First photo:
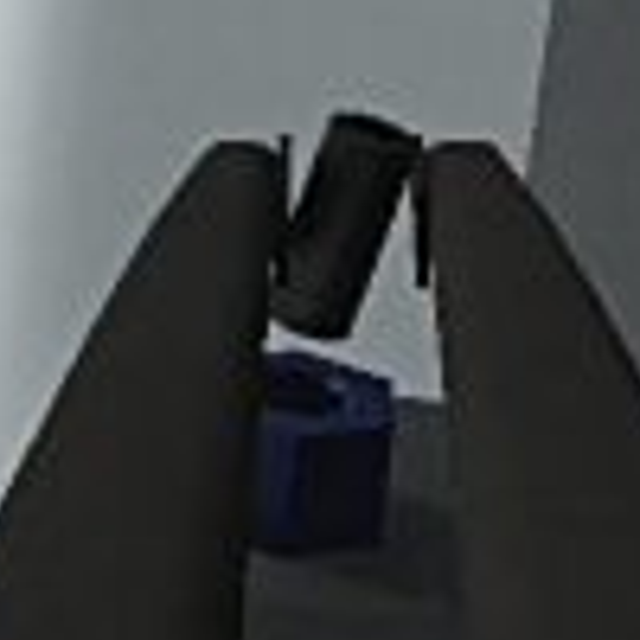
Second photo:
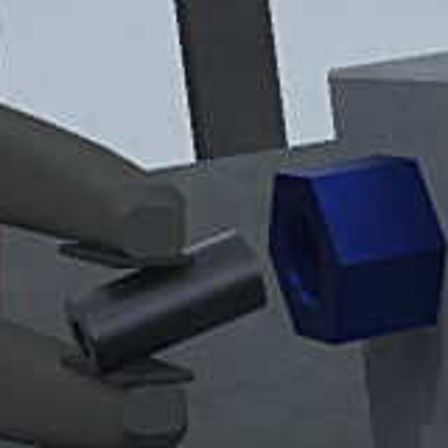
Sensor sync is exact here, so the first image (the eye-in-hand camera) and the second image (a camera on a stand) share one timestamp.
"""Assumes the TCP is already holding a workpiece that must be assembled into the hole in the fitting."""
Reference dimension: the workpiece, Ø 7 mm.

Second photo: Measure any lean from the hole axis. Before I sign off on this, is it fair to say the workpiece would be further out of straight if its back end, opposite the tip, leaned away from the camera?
Yes
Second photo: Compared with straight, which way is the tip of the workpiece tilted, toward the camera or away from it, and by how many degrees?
Toward the camera, 4°
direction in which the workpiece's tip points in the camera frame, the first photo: [-0.32, 0.92, 0.22]
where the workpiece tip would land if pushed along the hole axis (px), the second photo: (306, 258)
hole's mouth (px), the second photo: (302, 257)
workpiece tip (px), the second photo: (247, 269)
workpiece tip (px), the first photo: (305, 318)
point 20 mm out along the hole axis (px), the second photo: (81, 299)
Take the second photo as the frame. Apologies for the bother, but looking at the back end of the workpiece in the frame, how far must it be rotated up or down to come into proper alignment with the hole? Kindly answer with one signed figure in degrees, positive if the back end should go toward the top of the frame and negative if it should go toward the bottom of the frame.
+12°
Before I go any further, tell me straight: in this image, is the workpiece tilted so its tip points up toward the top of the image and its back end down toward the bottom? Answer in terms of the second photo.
Yes
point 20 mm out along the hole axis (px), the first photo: (329, 135)
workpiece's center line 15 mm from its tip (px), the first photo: (372, 137)
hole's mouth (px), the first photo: (297, 391)
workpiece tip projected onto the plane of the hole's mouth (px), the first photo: (297, 386)
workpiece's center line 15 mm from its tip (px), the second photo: (86, 337)
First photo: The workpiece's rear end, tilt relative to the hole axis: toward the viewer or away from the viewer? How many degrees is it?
toward, 2°
